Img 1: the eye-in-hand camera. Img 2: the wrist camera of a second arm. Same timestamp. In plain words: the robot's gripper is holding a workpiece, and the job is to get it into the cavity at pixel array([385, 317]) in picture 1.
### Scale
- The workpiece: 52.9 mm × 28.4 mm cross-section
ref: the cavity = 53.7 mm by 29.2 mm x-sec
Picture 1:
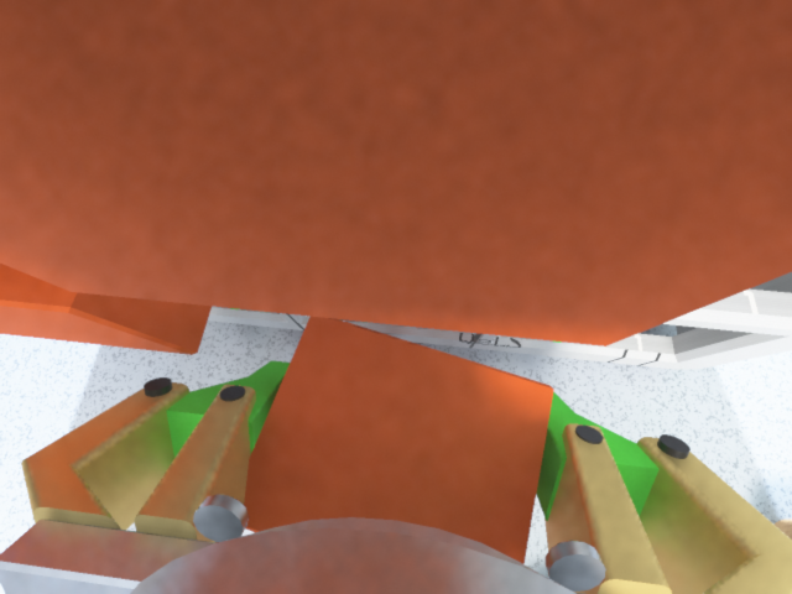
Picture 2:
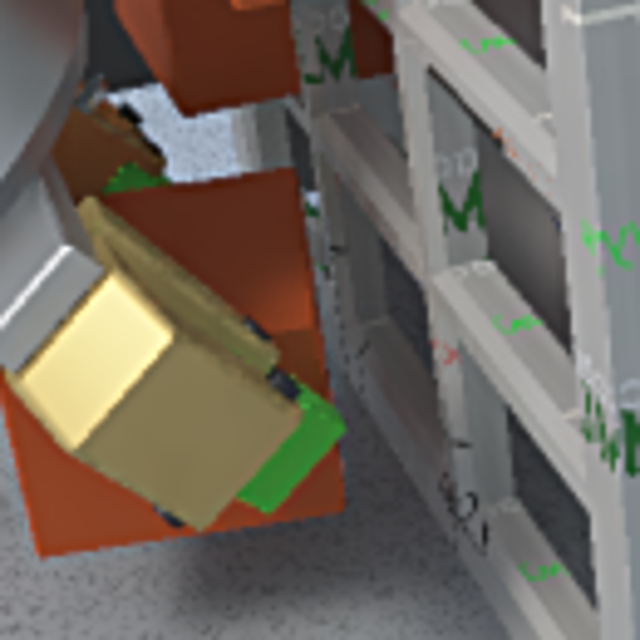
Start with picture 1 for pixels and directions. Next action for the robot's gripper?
Tilt the workpiece's tail end 12 degrees right, pivoting on its leading end. Move the workpiece 11.4 mm left and 6.3 mm farther from the camera. Then slide it straight in.
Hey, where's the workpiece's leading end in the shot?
x=424, y=358
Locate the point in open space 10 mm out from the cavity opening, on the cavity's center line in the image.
x=380, y=353
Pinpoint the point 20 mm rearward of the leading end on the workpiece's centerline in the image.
x=400, y=441
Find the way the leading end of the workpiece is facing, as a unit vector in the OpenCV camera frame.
[0.31, -0.90, 0.32]
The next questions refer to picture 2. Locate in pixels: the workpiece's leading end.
x=321, y=330
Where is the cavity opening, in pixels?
x=380, y=314
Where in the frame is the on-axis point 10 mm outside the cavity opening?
x=316, y=330
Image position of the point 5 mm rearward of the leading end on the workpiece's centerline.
x=286, y=335
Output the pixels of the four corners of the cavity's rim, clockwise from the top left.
x=320, y=160, x=423, y=300, x=446, y=483, x=345, y=326
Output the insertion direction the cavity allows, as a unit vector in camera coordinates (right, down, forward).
[0.95, -0.24, 0.21]
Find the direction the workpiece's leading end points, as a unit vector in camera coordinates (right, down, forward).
[0.99, -0.15, 0.04]
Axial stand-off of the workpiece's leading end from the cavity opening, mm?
11.5 mm
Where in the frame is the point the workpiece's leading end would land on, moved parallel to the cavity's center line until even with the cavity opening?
x=398, y=311
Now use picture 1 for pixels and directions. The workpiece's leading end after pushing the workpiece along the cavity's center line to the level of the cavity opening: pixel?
x=428, y=315
